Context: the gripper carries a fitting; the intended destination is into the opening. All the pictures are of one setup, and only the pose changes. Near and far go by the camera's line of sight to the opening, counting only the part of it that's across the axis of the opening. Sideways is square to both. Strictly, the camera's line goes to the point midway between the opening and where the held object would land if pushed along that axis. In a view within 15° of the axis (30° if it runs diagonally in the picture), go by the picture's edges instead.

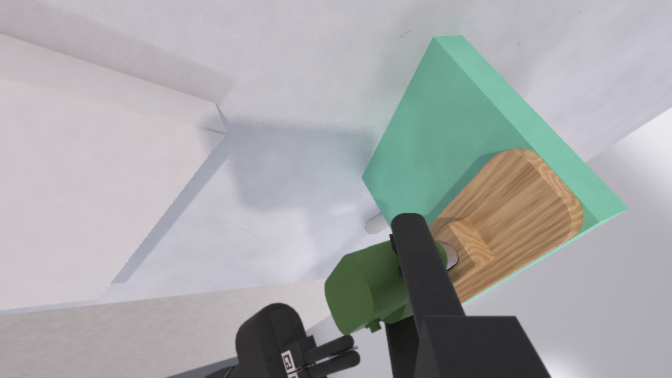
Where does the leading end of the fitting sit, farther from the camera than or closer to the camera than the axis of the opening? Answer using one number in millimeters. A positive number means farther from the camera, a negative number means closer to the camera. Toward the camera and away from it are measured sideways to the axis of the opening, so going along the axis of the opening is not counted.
-3.9
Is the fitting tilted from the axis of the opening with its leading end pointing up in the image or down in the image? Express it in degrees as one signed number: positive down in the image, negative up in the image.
+1
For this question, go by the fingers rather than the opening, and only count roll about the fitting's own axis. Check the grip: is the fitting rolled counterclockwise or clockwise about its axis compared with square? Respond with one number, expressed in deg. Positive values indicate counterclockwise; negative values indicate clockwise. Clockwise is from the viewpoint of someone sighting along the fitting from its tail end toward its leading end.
-32
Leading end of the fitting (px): [440, 261]
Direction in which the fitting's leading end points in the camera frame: [0.88, -0.19, 0.43]

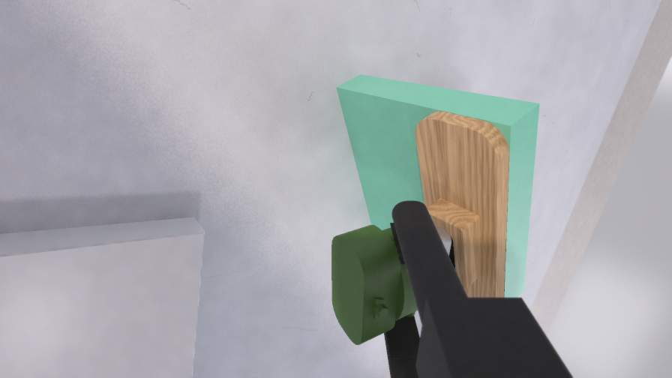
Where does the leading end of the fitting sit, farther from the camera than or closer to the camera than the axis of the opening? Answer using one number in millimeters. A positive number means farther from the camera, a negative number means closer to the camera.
-3.6
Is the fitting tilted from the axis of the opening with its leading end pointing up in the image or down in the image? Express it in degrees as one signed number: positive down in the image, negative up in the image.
+15
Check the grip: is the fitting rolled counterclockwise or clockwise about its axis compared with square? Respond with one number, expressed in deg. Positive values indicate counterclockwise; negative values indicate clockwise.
0
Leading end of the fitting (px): [441, 253]
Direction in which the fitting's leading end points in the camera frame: [0.88, -0.22, 0.43]

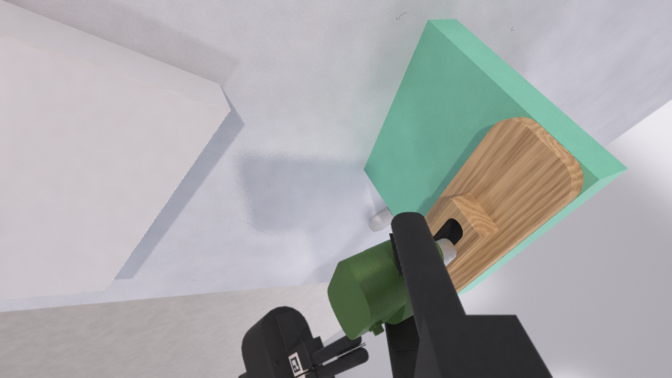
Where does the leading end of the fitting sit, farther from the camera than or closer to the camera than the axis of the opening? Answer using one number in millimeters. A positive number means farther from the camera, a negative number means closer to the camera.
-1.8
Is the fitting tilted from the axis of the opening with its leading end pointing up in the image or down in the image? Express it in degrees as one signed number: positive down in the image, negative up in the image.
-3
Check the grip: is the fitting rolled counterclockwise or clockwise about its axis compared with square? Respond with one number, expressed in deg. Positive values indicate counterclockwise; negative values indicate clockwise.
-29
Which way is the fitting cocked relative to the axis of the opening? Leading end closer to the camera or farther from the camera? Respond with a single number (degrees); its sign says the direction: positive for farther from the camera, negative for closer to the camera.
-4
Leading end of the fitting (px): [440, 256]
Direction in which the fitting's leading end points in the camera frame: [0.88, -0.30, 0.38]
